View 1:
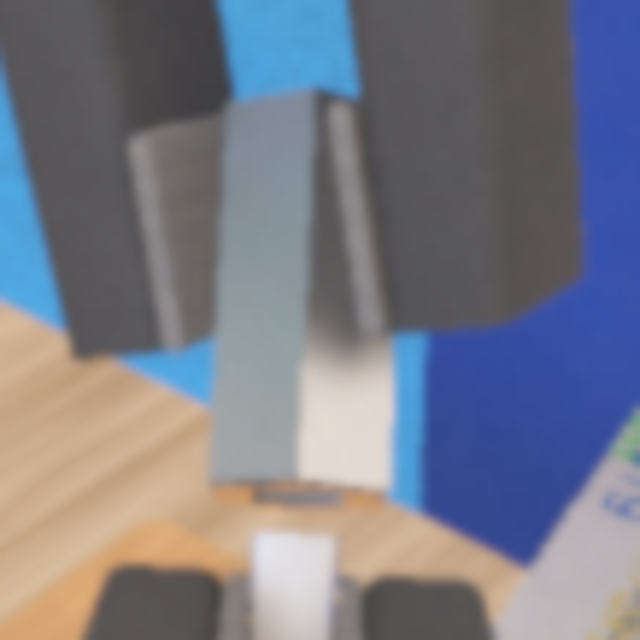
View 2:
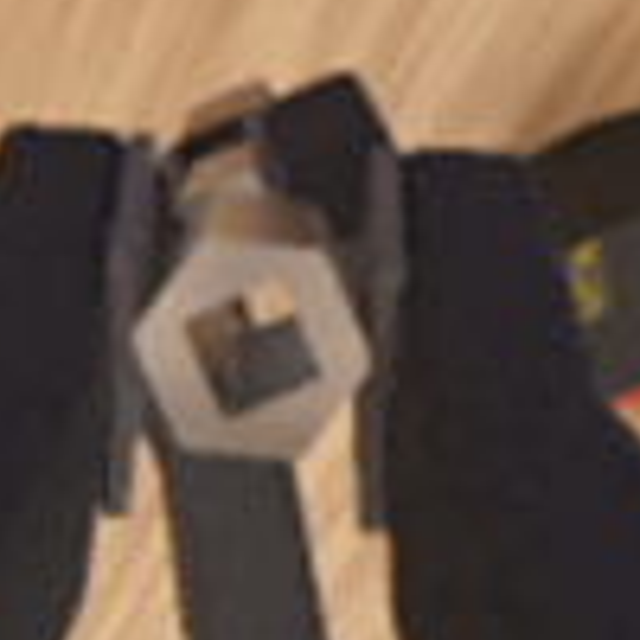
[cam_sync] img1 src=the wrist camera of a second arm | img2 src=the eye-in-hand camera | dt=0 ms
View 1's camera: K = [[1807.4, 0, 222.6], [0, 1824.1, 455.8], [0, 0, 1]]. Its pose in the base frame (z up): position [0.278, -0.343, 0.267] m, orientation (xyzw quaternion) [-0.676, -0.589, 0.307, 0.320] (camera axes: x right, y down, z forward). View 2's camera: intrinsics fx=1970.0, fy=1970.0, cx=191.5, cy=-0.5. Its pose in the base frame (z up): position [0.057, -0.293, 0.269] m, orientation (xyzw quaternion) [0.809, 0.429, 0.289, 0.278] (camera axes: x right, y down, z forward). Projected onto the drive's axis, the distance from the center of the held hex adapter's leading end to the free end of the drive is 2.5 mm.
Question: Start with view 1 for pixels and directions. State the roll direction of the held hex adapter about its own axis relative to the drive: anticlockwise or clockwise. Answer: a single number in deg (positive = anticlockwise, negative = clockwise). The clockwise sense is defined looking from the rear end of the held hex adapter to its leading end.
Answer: 0
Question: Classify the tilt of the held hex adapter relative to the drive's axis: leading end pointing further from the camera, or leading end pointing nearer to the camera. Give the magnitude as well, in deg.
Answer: 0°
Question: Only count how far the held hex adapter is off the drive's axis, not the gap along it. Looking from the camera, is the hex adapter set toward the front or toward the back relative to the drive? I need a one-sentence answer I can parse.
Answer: It is set toward the front.
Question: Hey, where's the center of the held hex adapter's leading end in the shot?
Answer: [297, 499]
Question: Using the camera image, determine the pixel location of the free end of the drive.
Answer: [294, 539]
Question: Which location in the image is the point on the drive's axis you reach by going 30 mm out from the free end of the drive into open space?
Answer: [311, 154]
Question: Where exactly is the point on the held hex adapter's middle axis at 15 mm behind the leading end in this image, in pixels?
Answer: [306, 298]
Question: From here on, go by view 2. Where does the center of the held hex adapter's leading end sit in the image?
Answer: [255, 279]
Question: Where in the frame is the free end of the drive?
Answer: [231, 223]
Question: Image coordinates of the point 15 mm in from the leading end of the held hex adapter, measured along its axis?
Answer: [253, 312]
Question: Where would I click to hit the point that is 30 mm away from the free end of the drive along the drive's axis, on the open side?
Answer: [223, 287]
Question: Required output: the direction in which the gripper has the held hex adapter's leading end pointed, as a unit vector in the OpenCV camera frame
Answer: [0.04, -0.01, 1.00]
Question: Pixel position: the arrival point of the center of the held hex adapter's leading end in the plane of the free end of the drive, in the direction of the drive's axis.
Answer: [255, 274]
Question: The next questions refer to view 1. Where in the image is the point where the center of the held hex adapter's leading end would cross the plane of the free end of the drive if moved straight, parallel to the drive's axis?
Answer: [296, 532]
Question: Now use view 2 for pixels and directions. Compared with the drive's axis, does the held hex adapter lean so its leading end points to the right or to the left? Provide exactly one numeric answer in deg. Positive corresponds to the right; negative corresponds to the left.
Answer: 0
